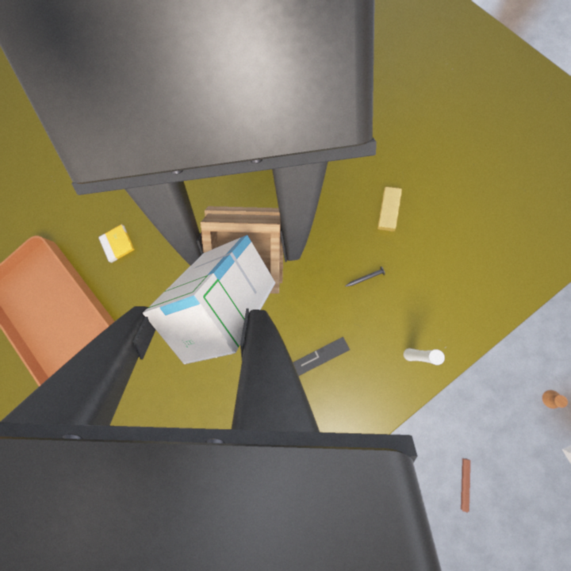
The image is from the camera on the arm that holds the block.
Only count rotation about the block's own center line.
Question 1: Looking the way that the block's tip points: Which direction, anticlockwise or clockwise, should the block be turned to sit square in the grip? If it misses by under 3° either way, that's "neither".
Clockwise
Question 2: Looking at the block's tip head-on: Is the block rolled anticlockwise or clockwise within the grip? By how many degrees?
Clockwise, 30°
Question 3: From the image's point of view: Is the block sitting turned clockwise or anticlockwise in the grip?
Anticlockwise
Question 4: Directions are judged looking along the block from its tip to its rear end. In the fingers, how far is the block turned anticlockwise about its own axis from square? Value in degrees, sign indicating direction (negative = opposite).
-30
